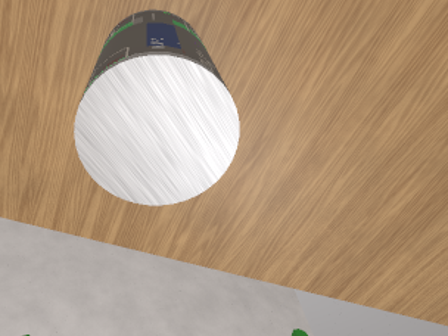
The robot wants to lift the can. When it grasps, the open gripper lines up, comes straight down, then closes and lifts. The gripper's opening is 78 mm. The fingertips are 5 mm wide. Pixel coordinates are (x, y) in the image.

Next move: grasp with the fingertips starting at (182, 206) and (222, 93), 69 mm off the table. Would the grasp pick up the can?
No
